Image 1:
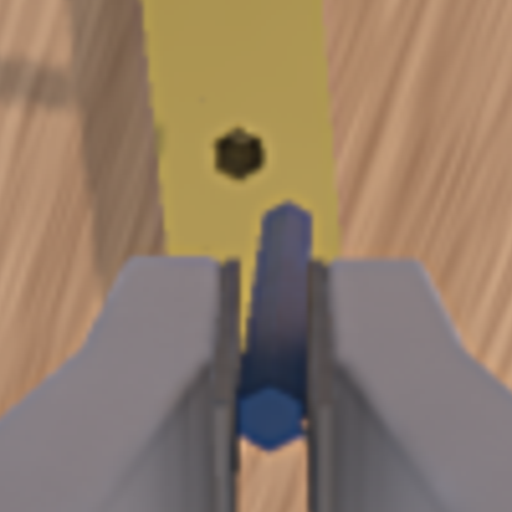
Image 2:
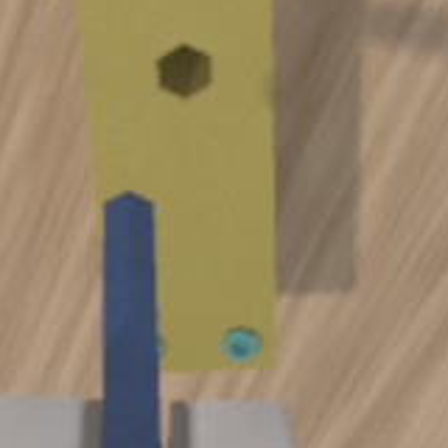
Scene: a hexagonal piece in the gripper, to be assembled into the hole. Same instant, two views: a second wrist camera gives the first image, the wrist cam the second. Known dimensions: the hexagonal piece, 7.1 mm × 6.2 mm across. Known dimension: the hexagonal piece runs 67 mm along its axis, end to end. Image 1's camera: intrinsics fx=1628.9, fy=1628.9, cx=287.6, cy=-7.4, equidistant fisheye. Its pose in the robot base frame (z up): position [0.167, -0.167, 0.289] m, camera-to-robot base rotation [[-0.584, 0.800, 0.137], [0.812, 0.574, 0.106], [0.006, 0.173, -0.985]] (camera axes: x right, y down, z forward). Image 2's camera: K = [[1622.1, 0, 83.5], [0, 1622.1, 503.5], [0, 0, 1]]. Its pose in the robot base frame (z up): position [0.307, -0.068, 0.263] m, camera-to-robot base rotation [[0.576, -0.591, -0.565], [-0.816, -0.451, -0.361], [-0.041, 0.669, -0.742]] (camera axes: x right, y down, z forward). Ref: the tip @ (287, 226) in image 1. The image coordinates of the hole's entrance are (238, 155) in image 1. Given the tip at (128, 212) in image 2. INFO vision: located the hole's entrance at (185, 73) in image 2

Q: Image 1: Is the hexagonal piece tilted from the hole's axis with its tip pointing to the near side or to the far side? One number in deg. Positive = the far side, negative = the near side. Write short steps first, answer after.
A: If it were straight, the hexagonal piece would be seen about 18° from end-on
It's seen about 15° from end-on
Its tail end leans 18 - 15 = 3° to the near side, so its tip points to the far side
Answer: +3

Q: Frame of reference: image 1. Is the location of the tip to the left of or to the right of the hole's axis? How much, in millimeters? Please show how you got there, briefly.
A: Tip at (287, 226), hole at (238, 155)
Gap along the axis ≈ 35.1 mm
Pushed straight in, it lands at (286, 151)
Its miss has a component of 47.7 px right
Scale that way ≈ 6.79 px/mm
Offset = 47.7 / 6.79 = 7.0 mm
Answer: right, 7.0 mm

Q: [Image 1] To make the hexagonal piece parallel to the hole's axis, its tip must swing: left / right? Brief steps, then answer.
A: Tip at (287, 226)
50 mm back along its center line: (275, 356)
If it were straight, that would be at (290, 385)
The difference has a component of 15.9 px left
At about 10.31 px/mm, that's 15.9 / 10.31 = 1.5 mm
Its tail end leans asin(1.5 / 50) = 2° that way, so its tip points right
Answer: left

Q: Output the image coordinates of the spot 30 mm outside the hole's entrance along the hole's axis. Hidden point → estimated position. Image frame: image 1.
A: (232, 217)

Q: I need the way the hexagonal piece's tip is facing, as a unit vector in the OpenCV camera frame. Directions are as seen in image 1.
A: [0.02, -0.11, 0.99]

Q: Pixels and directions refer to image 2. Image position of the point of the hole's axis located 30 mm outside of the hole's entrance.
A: (186, 187)

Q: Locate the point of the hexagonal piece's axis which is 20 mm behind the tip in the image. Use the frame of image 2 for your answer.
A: (129, 315)

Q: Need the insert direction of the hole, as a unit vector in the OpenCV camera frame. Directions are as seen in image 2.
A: [0.04, -0.67, 0.74]

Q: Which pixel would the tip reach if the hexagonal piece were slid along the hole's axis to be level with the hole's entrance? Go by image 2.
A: (133, 75)
